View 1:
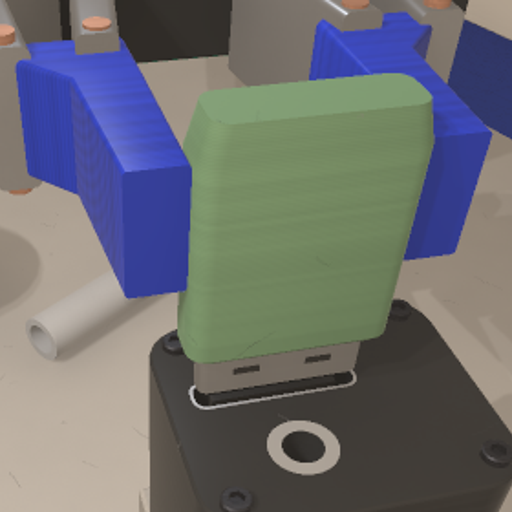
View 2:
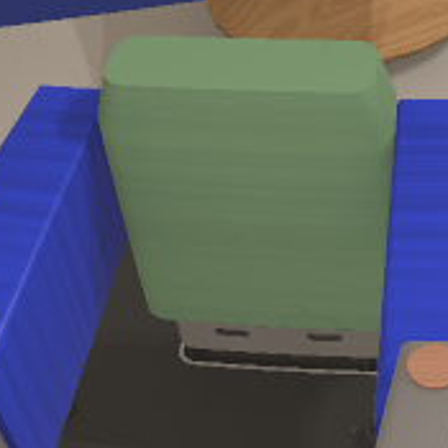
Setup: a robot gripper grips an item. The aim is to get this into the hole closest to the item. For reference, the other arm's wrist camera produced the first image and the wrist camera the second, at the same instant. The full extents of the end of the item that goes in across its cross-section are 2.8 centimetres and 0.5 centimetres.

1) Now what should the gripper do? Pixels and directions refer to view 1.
It's lined up and straight, so slide it straight in.
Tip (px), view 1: x=274, y=373
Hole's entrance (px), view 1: x=273, y=384
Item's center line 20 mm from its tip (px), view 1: x=289, y=275
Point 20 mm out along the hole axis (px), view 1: x=287, y=290
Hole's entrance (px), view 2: x=285, y=352
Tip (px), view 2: x=283, y=341
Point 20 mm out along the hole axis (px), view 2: x=268, y=255
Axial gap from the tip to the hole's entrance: 3 mm
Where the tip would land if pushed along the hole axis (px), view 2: x=286, y=352
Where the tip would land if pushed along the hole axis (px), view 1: x=272, y=385
